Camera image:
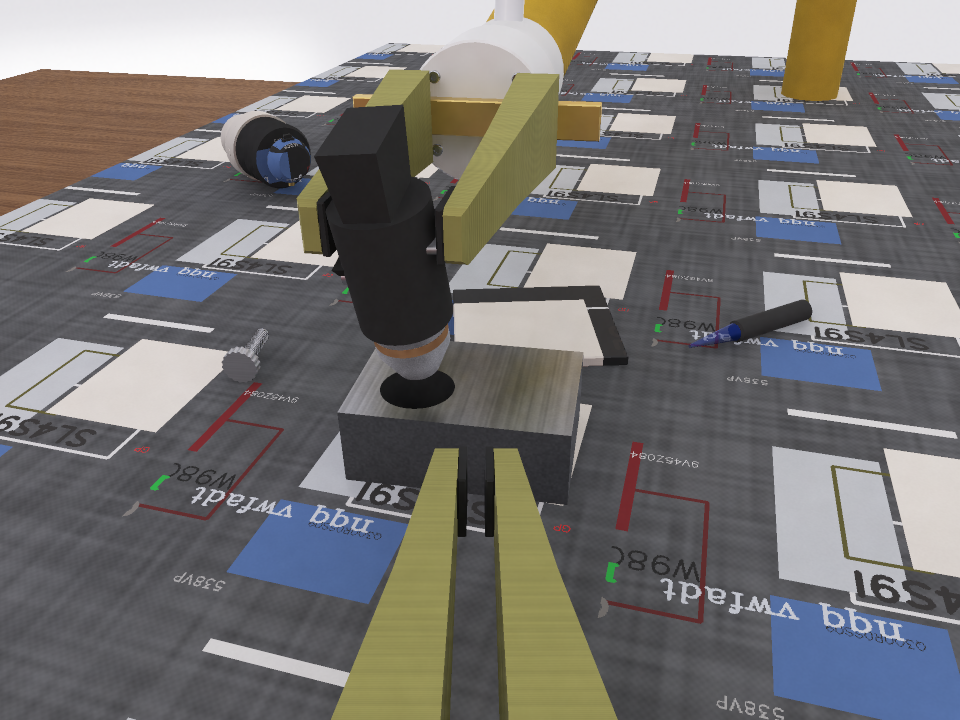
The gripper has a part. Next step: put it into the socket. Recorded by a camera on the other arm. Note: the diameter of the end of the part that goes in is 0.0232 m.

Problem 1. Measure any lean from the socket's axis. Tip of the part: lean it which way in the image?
Left
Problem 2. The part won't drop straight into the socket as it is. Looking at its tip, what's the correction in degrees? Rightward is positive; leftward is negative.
-8°
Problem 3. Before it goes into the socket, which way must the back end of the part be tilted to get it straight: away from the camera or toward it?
The back end must be tilted 9° away from the camera.
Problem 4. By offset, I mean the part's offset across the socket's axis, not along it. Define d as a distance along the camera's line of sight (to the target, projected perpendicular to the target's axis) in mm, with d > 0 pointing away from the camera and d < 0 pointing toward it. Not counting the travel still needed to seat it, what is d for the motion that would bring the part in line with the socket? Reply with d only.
4.8
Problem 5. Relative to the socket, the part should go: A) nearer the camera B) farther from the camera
B
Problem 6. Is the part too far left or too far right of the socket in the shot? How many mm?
Right, 1.0 mm
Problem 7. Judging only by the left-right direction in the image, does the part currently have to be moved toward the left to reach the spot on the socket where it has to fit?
Yes
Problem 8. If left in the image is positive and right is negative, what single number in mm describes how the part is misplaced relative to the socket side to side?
-1.0 mm
